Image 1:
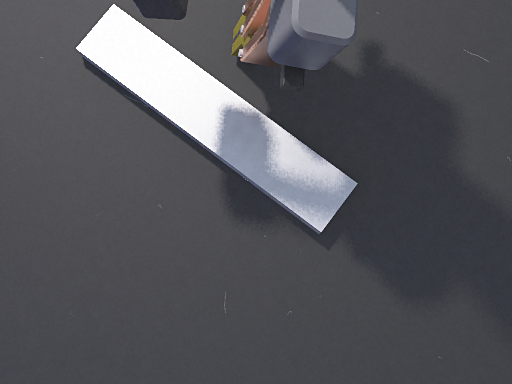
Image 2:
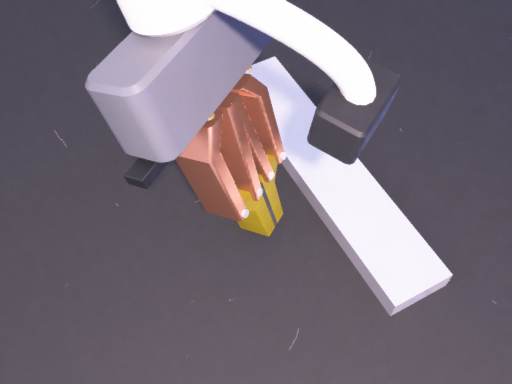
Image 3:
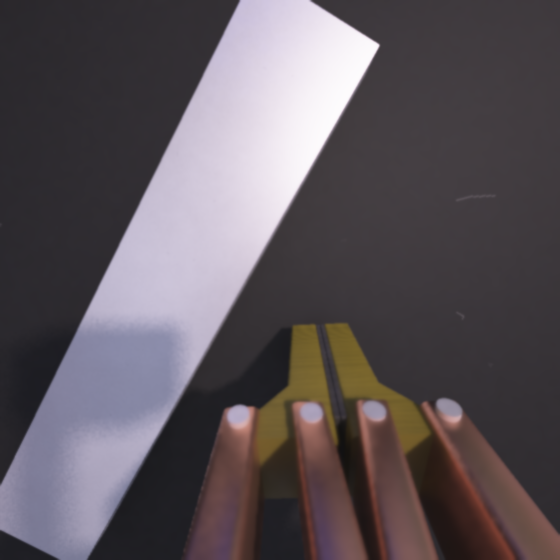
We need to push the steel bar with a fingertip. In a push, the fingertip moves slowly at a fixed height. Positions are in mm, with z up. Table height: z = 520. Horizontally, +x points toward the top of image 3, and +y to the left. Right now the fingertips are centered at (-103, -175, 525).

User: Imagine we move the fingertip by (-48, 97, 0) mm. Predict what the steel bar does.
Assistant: It slides, and turns clockwise by about 15° (seen from above).
